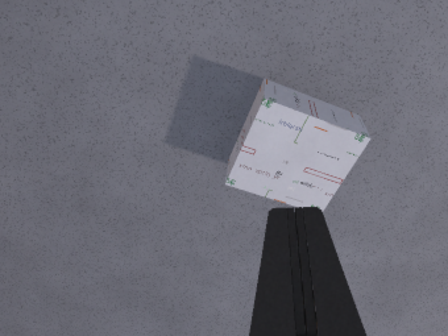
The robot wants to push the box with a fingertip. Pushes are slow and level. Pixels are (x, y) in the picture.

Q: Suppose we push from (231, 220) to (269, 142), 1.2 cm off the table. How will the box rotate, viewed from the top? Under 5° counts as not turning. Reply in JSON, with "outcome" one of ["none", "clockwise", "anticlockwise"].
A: {"outcome": "clockwise"}
